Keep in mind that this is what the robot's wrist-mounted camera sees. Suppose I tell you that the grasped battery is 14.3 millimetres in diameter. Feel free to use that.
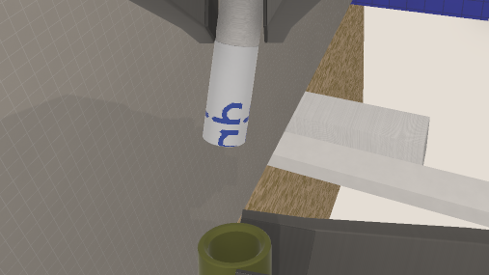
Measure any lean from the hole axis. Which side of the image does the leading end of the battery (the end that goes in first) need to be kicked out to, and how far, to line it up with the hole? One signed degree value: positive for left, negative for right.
-9°
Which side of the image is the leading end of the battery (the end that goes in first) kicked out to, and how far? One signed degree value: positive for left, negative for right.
9°
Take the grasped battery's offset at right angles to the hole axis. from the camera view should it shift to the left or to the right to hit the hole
to the right
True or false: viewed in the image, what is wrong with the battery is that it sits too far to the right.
False
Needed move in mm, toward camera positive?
14.9 mm
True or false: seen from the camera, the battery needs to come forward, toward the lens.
True
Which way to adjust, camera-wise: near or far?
Near.
